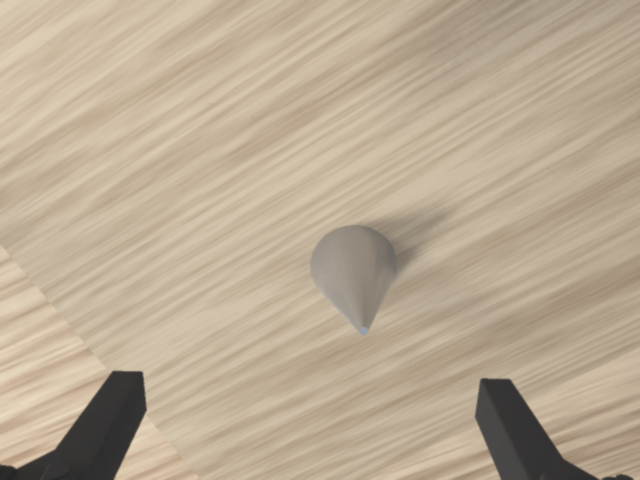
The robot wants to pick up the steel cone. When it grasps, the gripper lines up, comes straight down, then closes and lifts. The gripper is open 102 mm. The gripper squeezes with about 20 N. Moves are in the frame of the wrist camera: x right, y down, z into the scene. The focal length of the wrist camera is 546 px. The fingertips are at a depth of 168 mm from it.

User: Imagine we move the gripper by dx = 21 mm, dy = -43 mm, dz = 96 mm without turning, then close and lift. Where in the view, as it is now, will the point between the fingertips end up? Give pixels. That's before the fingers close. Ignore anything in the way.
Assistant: (358, 250)

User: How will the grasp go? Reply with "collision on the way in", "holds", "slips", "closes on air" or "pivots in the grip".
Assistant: closes on air

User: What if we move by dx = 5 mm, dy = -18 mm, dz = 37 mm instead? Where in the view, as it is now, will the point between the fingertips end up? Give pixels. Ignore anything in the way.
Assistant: (327, 318)

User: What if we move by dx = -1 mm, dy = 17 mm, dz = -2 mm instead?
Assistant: (308, 453)

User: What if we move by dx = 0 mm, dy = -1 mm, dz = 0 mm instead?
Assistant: (311, 393)
